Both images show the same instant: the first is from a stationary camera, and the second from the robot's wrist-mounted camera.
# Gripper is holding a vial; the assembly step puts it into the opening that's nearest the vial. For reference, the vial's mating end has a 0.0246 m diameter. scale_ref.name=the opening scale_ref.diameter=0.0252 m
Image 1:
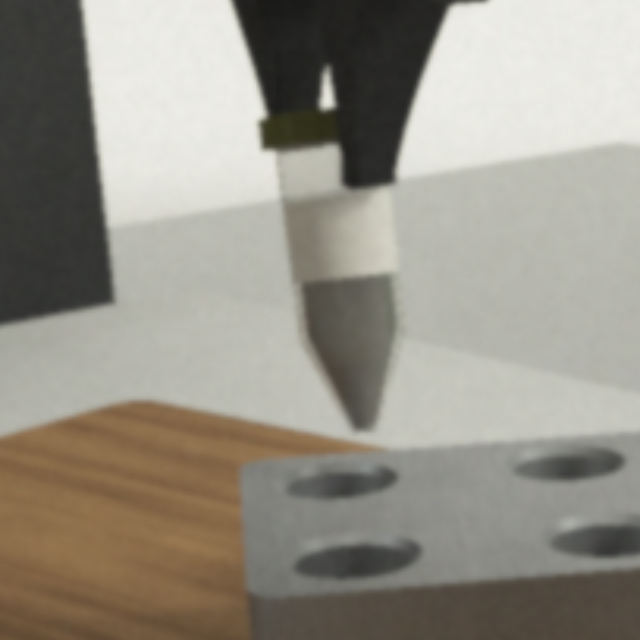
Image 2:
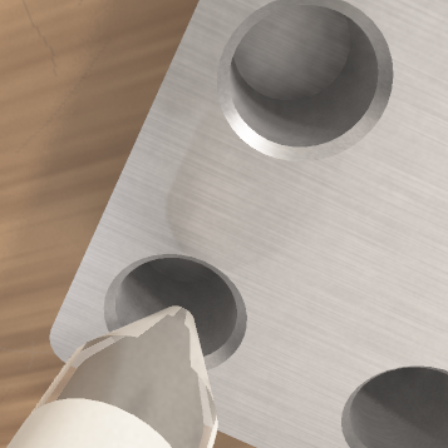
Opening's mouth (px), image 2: (174, 316)
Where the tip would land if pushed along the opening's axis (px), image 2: (183, 286)
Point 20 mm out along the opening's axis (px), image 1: (330, 396)
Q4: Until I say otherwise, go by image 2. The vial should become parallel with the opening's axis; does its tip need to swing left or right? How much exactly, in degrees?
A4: Left, 10°
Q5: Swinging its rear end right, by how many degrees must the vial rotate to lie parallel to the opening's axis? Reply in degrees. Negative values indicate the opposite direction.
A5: +10
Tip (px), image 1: (365, 430)
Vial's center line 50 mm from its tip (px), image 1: (337, 211)
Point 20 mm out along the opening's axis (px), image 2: (161, 387)
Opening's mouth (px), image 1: (336, 480)
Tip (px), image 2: (178, 320)
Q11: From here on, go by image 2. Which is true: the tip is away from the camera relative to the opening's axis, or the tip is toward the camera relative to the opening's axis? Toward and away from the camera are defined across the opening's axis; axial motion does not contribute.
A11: Toward
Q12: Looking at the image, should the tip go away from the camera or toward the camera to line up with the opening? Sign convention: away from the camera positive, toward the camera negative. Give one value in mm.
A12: +7.5
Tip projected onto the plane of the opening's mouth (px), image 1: (367, 476)
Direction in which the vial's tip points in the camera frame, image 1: [0.12, 0.97, 0.21]
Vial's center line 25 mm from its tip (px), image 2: (130, 419)
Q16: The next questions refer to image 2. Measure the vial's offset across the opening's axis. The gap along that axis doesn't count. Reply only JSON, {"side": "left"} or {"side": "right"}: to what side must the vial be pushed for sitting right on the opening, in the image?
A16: {"side": "left"}
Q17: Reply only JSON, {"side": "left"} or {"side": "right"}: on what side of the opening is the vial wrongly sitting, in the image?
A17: {"side": "right"}
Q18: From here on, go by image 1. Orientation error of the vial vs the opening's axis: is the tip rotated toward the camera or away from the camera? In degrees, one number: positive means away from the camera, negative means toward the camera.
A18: -10
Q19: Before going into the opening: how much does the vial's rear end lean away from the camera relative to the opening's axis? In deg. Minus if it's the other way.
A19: +10
